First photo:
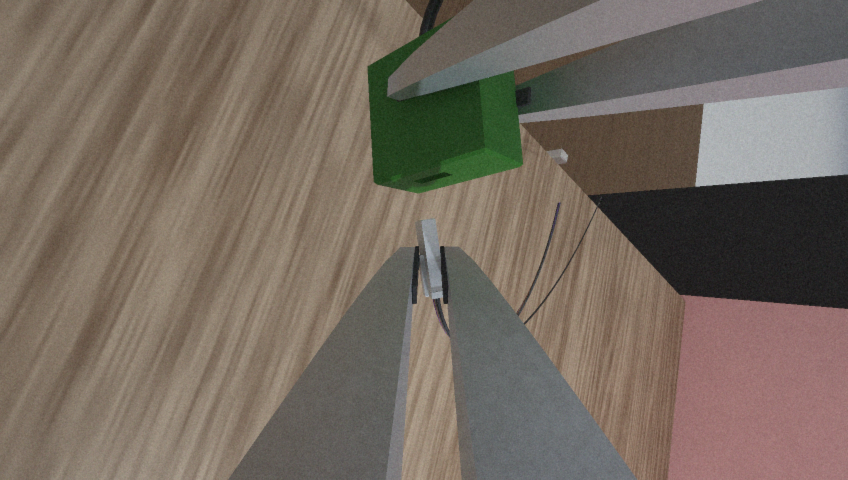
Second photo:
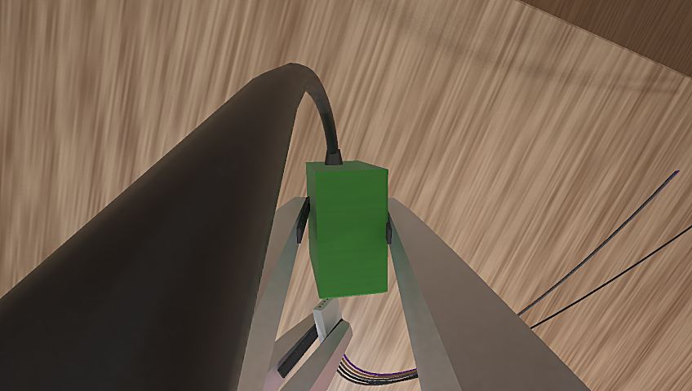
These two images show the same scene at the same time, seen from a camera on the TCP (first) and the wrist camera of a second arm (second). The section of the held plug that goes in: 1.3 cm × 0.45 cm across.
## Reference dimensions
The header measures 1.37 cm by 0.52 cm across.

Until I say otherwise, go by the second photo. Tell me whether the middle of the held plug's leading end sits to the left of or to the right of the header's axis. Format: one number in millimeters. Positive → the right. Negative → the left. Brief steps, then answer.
Leading end at (325, 301), header at (336, 268)
Gap along the axis ≈ 14.8 mm
Pushed straight in, it lands at (324, 269)
Its miss has a component of 12.1 px to the left
Scale that way ≈ 2.36 px/mm
Offset = 12.1 / 2.36 = 5.1 mm
Final answer: -5.1
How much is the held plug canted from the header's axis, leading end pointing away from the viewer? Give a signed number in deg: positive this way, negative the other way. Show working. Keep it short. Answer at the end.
Leading end at (325, 301)
10 mm back along its center line: (329, 321)
If it were straight, that would be at (325, 322)
The difference has a component of 0.8 px away from the viewer
At about 1.25 px/mm, that's 0.8 / 1.25 = 0.6 mm
Its rear end leans asin(0.6 / 10) = 3° that way, so its leading end points toward the viewer
Final answer: -3
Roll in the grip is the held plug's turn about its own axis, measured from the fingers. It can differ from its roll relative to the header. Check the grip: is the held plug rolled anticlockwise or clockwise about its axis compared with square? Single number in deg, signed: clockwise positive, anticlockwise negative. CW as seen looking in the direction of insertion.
11
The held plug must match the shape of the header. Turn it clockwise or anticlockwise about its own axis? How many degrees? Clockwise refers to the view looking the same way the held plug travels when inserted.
clockwise, 41 degrees
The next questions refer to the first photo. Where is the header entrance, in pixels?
(432, 178)
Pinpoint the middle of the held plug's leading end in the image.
(424, 219)
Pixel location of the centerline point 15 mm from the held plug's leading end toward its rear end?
(431, 265)
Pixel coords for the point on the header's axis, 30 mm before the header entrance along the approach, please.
(438, 266)
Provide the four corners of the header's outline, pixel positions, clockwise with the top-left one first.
(412, 181), (444, 172), (453, 174), (421, 183)
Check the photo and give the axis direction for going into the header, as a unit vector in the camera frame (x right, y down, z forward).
[-0.07, -0.99, 0.12]
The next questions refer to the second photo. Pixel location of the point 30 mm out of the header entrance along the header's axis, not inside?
(337, 333)
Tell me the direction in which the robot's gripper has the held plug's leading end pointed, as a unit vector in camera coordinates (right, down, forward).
[-0.18, -0.95, -0.24]
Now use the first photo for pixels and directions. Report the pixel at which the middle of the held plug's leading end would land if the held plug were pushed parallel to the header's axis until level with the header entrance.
(421, 175)
